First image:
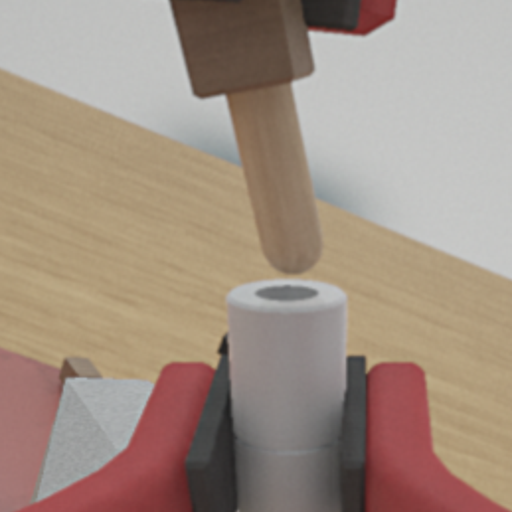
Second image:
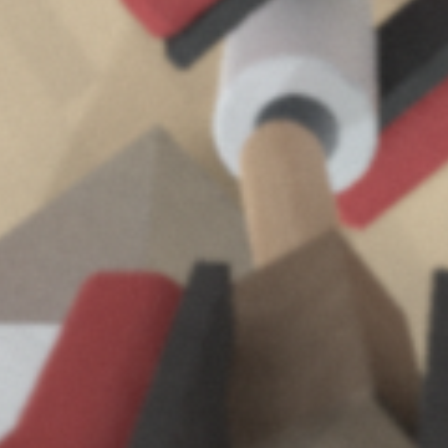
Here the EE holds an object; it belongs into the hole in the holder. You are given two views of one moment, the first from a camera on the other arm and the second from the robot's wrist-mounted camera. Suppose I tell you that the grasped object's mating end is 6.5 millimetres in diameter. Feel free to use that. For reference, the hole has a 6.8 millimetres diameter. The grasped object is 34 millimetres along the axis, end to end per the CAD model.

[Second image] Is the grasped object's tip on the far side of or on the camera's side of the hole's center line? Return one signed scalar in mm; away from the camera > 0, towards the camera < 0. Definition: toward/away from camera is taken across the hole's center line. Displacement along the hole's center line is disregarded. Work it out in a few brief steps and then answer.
The second image: leading end at (277, 139), hole at (296, 133)
The first image: leading end at (299, 273), hole at (286, 292)
Let g be the gap along the axis, d the offset away from the second image's camera, and s the offset to the right in the second image
s ≈ -1.4 mm
In the second image it looks 0.6 mm out along the axis: 0.47 g + 0.88 d + 0.01 s = 0.6
In the first image it looks 2.0 mm out along the axis: 0.97 g + 0.19 d - 0.16 s = 2.0
Solving: g = 1.9 mm, d = -0.3 mm
Answer: -0.3
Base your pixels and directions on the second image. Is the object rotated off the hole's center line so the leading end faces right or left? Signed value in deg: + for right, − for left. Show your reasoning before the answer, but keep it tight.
Leading end at (277, 139)
30 mm back along its center line: (335, 422)
If it were straight, that would be at (259, 379)
The difference has a component of 78.4 px right
At about 16.3 px/mm, that's 78.4 / 16.3 = 4.8 mm
Its rear end leans asin(4.8 / 30) = 9° that way, so its leading end points left
Answer: -9
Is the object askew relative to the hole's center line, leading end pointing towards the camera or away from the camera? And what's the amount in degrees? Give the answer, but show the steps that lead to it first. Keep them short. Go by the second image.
Leading end at (277, 139)
30 mm back along its center line: (335, 422)
If it were straight, that would be at (259, 379)
The difference has a component of 44.3 px away from the camera
At about 12.7 px/mm, that's 44.3 / 12.7 = 3.5 mm
Its rear end leans asin(3.5 / 30) = 7° that way, so its leading end points towards the camera
Answer: Towards, 7 degrees
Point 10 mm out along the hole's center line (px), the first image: (284, 194)
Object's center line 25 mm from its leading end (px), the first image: (240, 10)
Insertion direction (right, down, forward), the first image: [-0.02, 0.92, 0.39]
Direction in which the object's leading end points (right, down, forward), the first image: [0.17, 0.89, 0.42]
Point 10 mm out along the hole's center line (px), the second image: (293, 200)
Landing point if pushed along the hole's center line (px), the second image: (277, 127)
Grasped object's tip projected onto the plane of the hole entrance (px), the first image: (299, 291)
